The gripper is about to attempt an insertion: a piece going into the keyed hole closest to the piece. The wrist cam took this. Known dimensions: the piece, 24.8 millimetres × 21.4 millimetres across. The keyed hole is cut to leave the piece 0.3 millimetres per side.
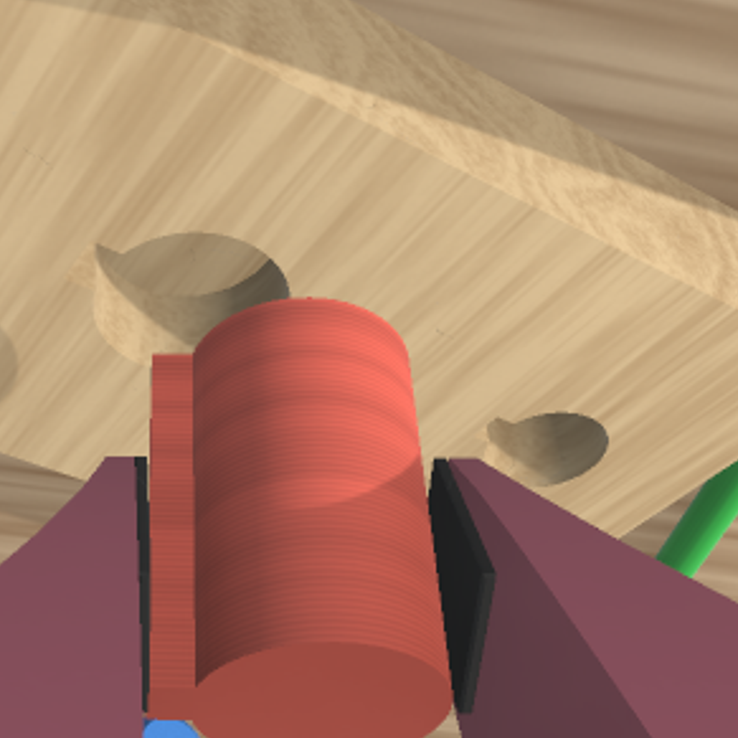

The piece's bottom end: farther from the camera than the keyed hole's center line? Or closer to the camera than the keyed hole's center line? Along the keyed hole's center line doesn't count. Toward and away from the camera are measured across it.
Closer
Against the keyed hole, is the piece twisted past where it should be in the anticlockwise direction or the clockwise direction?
anticlockwise
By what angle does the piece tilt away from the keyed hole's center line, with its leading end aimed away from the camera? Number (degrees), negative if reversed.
-0.1
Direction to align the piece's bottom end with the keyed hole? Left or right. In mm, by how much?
Left, 10.4 mm
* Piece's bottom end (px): (297,375)
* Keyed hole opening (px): (191,306)
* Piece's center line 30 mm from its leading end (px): (315,645)
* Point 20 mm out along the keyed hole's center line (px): (197,446)
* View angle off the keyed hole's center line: 45.7°
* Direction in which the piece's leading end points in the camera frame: [0.02, -0.82, 0.57]
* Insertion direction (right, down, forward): [0.00, -0.82, 0.57]
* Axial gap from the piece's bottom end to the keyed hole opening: 20.0 mm
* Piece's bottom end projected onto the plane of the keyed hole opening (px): (283,232)
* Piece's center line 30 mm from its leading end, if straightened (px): (324,644)
